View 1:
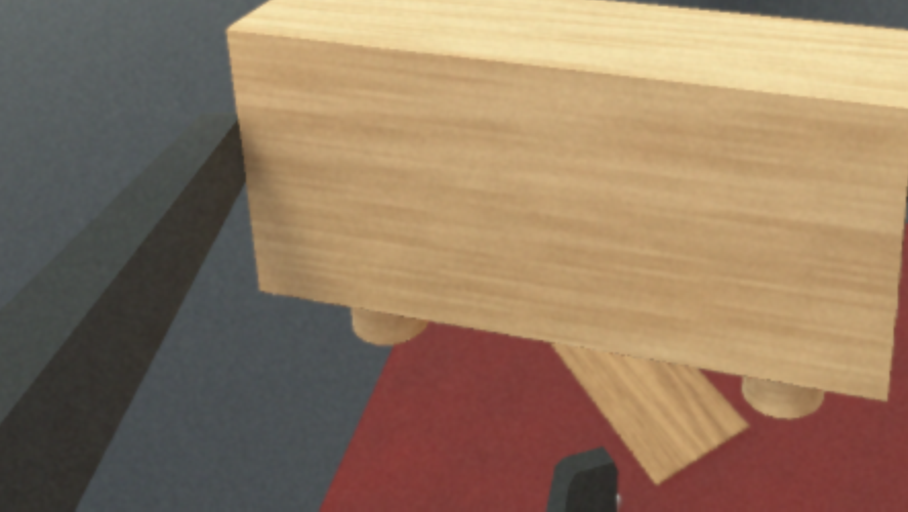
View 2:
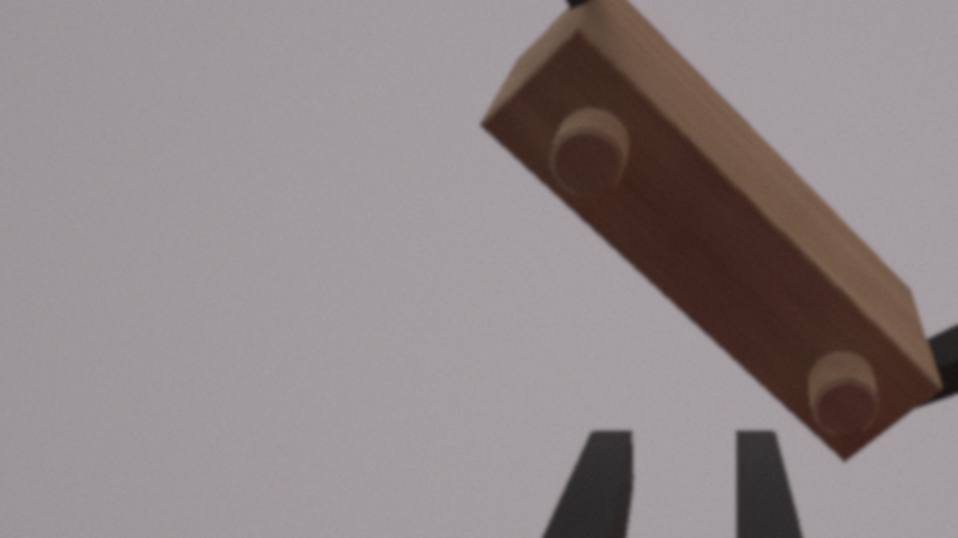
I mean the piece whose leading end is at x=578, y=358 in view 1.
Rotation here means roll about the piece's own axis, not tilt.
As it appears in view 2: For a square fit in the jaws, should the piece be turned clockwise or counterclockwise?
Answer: Clockwise

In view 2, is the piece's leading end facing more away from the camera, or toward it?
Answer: Toward

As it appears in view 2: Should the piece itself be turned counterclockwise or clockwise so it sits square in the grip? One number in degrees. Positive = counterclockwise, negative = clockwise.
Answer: -16

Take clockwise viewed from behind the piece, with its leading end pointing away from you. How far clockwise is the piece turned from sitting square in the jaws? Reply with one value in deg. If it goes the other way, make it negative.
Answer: 16
